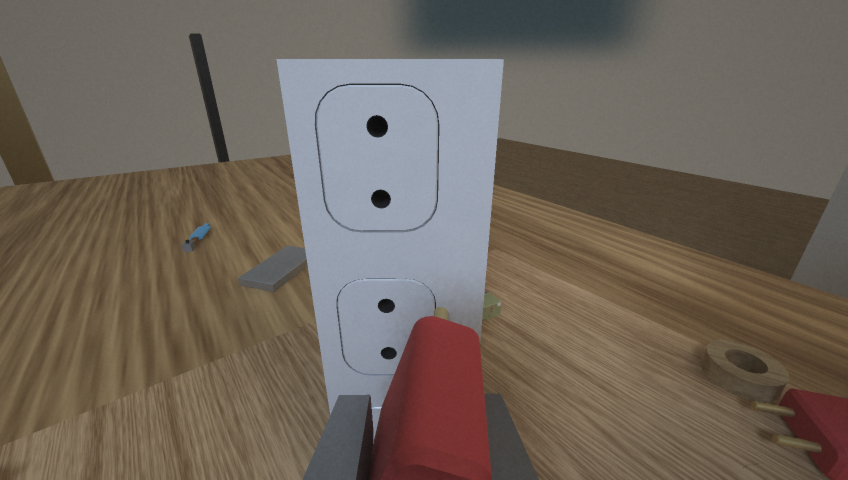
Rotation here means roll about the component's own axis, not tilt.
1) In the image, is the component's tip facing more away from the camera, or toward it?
Away

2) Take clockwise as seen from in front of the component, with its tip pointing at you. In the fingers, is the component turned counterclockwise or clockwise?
Counterclockwise
